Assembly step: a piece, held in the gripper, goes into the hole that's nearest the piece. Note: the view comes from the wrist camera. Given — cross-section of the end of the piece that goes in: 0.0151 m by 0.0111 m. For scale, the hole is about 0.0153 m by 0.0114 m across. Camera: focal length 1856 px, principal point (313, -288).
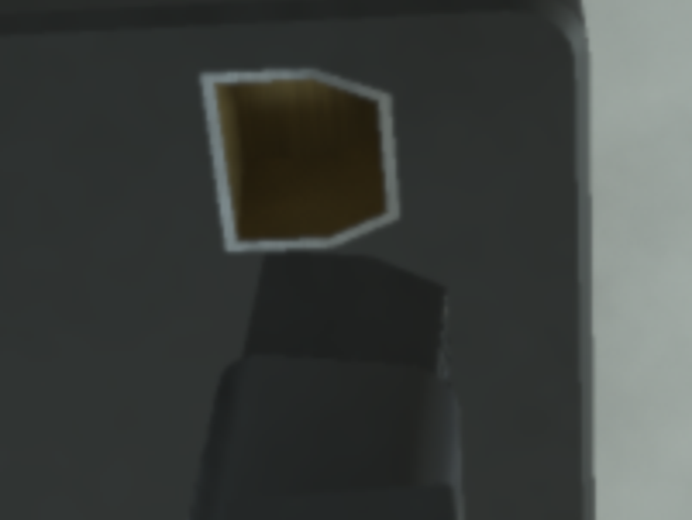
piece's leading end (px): (361, 337)
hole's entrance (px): (304, 161)
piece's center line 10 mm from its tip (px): (341, 471)
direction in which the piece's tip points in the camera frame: [0.14, -0.50, 0.85]
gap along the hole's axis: 16.3 mm
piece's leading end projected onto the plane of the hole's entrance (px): (362, 156)
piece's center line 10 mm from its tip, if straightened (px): (361, 471)

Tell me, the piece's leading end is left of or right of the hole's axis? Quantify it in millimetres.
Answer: right, 4.1 mm

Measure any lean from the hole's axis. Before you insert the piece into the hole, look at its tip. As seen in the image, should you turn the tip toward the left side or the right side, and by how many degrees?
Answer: The left side, 7 degrees

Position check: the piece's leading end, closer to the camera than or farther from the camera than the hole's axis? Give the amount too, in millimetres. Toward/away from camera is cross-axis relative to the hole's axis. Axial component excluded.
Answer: closer, 0.6 mm

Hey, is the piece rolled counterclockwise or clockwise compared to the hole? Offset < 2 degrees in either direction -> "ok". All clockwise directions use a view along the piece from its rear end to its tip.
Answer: ok

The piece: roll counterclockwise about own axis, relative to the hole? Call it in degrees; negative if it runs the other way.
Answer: -1
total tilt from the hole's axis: 7 degrees
